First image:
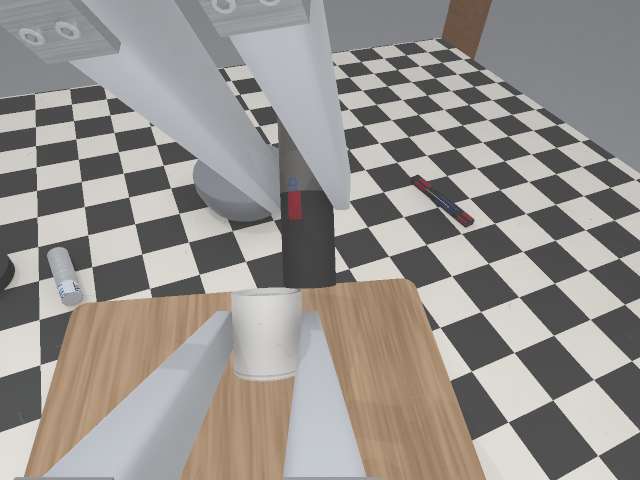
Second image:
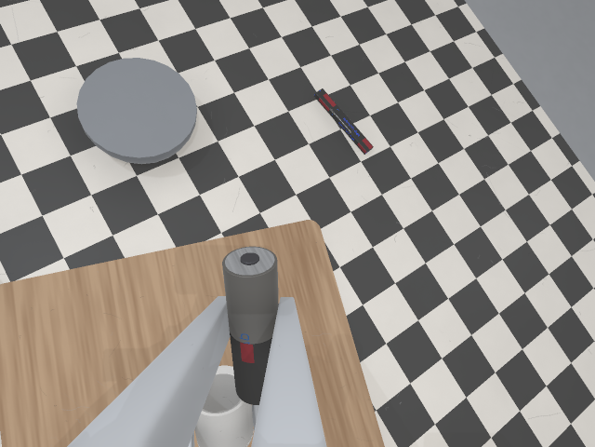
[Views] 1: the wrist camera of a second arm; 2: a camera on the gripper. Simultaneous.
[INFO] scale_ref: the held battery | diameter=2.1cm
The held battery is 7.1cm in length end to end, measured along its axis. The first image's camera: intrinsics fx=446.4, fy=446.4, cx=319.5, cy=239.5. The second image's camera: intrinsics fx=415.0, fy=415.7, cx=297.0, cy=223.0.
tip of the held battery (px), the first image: (309, 286)
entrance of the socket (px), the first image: (266, 291)
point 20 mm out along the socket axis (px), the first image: (264, 242)
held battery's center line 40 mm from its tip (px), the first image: (306, 185)
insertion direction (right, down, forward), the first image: [0.03, 1.00, 0.01]
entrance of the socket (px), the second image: (219, 389)
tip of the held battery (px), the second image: (258, 386)
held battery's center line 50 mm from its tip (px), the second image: (252, 301)
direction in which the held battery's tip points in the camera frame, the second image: [0.00, 0.88, 0.48]
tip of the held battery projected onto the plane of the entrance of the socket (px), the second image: (258, 388)
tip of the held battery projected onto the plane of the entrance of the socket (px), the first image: (310, 291)

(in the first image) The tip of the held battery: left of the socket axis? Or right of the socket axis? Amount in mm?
right, 17.4 mm

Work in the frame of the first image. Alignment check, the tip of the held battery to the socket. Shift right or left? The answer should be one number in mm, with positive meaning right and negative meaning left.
-17.4

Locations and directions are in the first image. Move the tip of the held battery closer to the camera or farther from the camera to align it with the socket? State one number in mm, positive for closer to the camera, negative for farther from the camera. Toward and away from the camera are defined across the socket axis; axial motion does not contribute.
-5.2

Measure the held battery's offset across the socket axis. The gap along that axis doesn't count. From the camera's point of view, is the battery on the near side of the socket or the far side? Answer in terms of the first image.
The near side.
